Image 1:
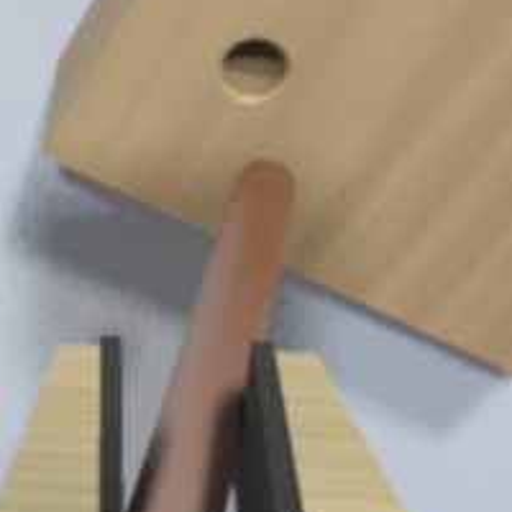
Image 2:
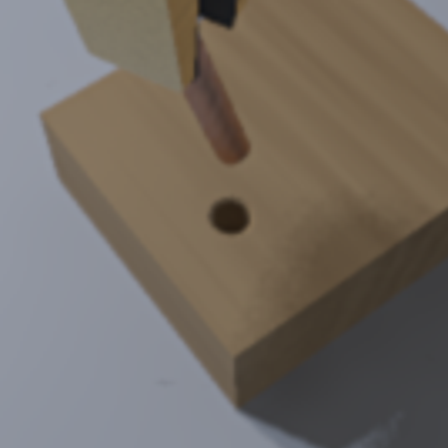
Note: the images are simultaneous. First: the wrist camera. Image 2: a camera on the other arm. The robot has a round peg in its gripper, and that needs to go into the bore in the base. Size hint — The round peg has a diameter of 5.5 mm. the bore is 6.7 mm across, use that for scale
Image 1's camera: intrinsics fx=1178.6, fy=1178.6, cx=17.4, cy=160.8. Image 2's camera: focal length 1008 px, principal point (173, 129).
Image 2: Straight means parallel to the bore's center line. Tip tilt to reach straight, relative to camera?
6° toward the camera.
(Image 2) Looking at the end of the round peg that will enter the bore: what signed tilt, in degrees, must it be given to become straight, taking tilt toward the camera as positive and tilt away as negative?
6°
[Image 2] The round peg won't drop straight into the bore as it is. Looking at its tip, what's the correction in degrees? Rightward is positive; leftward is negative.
-12°
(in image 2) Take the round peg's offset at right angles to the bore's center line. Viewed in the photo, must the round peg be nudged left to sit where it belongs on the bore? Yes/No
Yes
